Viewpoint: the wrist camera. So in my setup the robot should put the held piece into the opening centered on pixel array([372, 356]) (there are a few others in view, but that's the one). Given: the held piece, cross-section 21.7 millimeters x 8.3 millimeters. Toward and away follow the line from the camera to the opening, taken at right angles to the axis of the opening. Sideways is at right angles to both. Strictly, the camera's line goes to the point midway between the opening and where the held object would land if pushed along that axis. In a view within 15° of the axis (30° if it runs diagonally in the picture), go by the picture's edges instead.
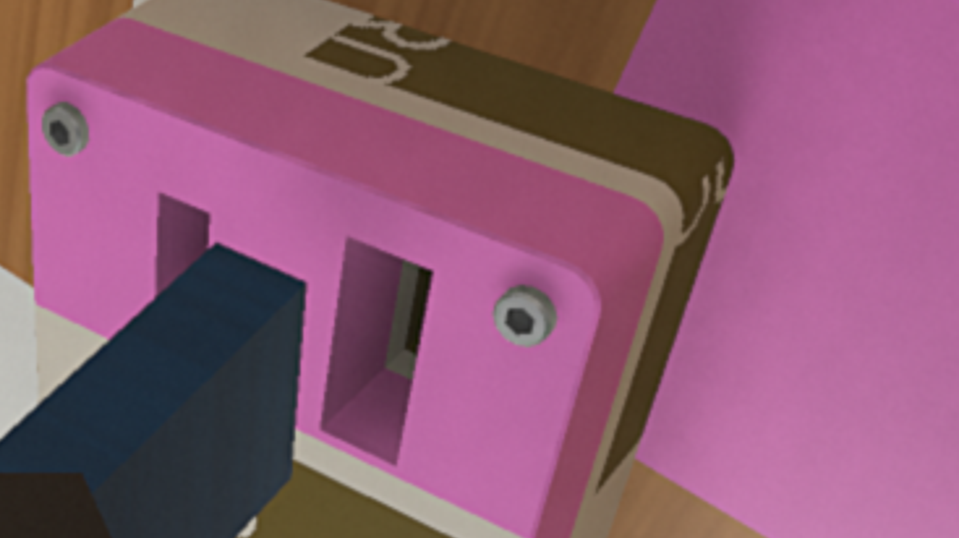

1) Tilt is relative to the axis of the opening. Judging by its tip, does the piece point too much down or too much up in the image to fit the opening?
up
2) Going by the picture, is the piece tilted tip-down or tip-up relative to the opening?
tip-up
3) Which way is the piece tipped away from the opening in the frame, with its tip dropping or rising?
rising
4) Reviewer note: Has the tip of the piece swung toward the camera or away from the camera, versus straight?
The tip has swung 5° toward the camera.
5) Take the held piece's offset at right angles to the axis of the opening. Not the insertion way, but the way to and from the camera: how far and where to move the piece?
4.9 mm farther from the camera
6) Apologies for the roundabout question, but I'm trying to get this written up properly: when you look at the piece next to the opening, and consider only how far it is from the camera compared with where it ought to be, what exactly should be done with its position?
Move it farther from the camera
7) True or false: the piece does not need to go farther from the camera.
False
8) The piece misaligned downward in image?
No
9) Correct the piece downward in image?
Yes
